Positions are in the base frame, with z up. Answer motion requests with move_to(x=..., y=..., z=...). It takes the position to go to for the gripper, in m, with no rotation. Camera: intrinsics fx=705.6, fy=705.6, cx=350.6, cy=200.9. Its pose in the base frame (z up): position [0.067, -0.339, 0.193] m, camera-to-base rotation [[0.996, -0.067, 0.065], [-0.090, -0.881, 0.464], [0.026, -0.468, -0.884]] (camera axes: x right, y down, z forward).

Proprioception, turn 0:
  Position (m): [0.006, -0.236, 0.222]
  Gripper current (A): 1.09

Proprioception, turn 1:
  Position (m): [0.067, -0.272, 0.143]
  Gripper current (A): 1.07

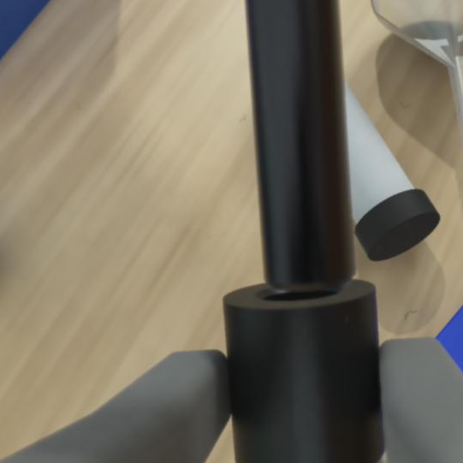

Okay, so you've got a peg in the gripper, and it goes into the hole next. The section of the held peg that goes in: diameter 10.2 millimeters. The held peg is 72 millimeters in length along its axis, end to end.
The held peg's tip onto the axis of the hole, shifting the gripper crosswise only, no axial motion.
move_to(x=0.065, y=-0.259, z=0.121)
